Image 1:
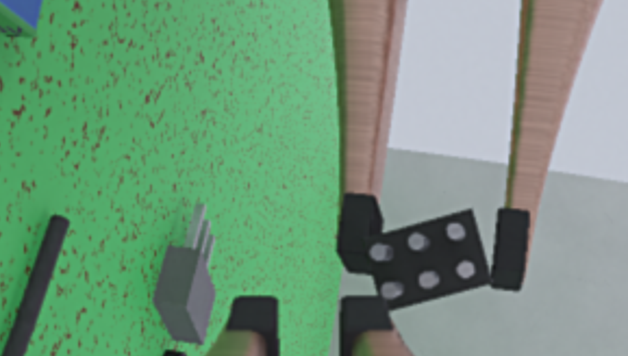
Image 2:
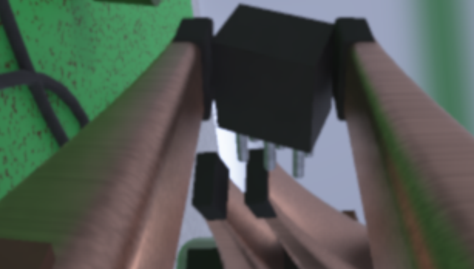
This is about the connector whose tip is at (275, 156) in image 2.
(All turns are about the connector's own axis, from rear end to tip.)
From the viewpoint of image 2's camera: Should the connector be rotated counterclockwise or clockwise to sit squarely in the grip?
Counterclockwise
